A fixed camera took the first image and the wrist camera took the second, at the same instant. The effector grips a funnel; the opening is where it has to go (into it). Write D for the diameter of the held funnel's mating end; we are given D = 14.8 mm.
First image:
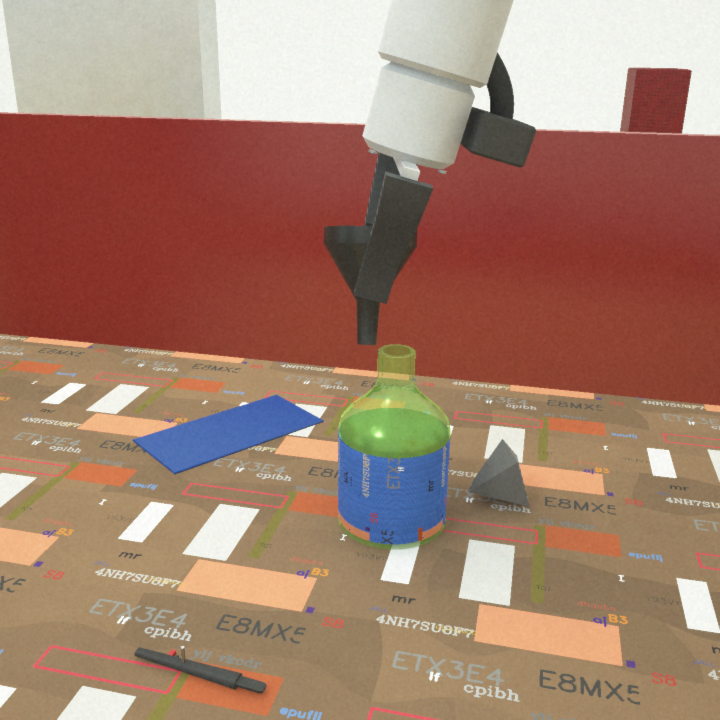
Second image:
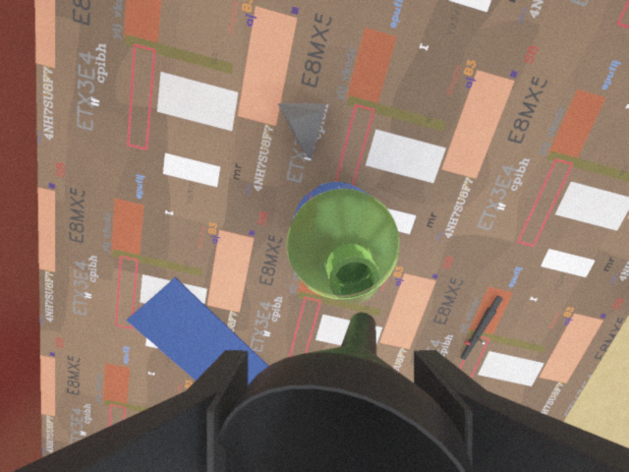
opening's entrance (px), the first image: [396, 350]
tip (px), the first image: [366, 344]
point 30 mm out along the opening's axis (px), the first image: [398, 304]
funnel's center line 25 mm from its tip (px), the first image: [368, 303]
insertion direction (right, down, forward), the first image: [-0.01, 0.93, 0.36]
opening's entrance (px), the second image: [354, 280]
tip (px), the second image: [362, 324]
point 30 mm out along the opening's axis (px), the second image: [366, 316]
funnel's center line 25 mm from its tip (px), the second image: [357, 360]
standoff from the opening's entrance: 0.0055 m
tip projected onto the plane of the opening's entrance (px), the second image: [360, 317]
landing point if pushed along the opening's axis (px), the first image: [366, 352]
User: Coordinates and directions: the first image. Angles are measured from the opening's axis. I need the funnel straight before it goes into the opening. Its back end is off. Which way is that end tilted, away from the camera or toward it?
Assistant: Away from the camera.
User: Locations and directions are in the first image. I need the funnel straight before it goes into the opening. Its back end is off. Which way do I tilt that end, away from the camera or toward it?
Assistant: Toward the camera.
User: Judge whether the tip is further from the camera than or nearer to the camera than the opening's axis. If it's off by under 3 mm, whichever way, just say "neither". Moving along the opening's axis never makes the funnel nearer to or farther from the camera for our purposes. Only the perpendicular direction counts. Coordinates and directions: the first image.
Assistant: nearer
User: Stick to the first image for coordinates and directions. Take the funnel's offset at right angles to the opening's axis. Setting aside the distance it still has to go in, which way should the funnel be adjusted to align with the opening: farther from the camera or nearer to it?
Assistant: Farther
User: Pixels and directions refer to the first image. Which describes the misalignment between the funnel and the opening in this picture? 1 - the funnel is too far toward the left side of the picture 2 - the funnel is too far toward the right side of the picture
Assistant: 1
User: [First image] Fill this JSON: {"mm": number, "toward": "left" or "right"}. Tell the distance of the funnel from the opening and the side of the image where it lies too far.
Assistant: {"mm": 18.8, "toward": "left"}
